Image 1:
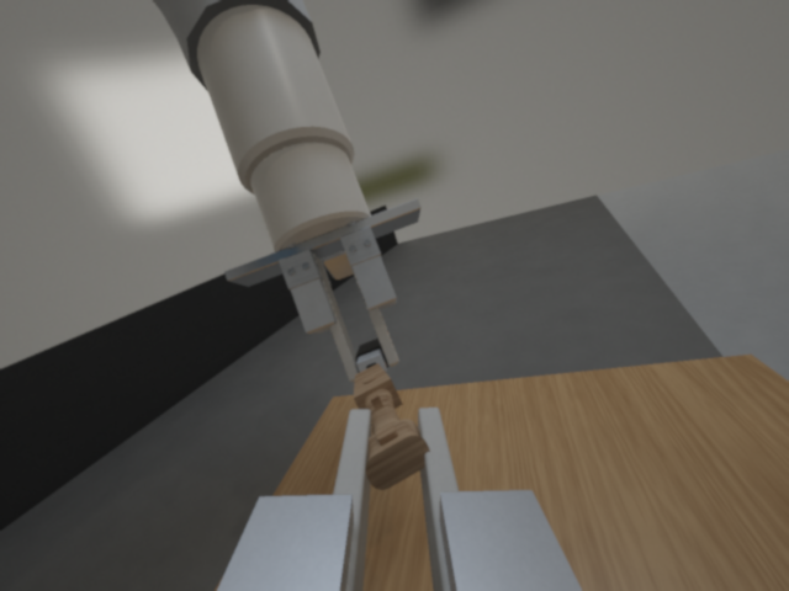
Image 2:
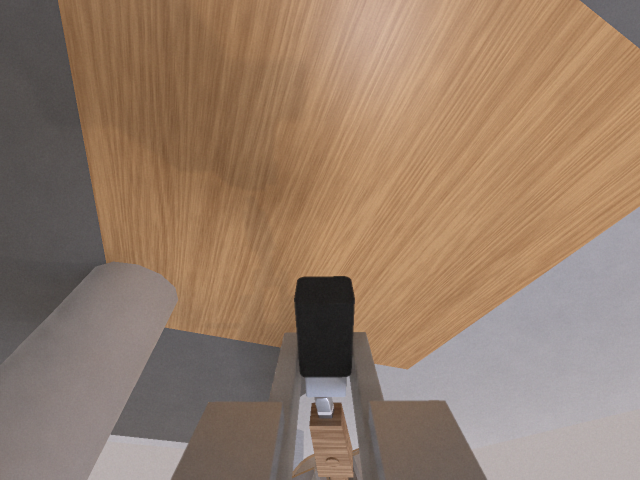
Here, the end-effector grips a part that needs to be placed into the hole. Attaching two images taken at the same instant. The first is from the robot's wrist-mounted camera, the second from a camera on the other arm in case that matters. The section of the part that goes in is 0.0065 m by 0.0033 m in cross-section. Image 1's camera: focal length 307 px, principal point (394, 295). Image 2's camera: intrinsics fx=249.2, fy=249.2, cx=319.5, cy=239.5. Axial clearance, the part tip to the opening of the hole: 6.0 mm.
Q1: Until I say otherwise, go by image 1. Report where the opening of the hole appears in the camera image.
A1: (371, 367)
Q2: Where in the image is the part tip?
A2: (368, 371)
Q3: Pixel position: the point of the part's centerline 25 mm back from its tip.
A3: (373, 385)
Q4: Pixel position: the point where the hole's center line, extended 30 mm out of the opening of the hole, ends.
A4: (370, 386)
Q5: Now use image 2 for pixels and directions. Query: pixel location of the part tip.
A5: (321, 394)
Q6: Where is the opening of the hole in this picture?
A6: (325, 383)
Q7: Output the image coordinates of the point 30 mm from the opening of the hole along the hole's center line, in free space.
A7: (326, 433)
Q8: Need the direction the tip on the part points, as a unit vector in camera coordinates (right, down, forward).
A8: [-0.14, -0.90, -0.41]
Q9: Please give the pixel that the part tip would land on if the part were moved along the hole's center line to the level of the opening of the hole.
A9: (321, 383)
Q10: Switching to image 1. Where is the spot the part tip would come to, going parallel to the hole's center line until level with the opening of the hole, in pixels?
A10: (369, 368)
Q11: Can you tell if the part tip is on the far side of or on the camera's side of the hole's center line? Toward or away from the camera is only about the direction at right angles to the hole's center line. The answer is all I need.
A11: Far side
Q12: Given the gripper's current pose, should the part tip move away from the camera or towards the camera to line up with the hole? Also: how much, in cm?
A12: 0.1 cm towards
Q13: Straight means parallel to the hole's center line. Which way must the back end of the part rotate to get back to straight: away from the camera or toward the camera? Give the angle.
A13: Away from the camera, 3°
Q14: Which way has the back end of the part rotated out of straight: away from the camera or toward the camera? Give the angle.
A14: Toward the camera, 3°
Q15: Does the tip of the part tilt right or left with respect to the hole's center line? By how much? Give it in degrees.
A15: 6 degrees left
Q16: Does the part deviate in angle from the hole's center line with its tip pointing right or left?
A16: Left
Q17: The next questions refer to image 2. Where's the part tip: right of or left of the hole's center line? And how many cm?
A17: 0.1 cm left
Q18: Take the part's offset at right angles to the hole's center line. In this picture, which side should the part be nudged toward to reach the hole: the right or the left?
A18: It should be nudged toward the right.
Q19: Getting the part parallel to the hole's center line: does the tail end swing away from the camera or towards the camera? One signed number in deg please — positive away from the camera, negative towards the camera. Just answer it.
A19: 0
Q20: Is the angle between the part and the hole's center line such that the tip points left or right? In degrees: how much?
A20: 7 degrees left
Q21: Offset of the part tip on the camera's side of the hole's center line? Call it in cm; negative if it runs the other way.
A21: 0.0
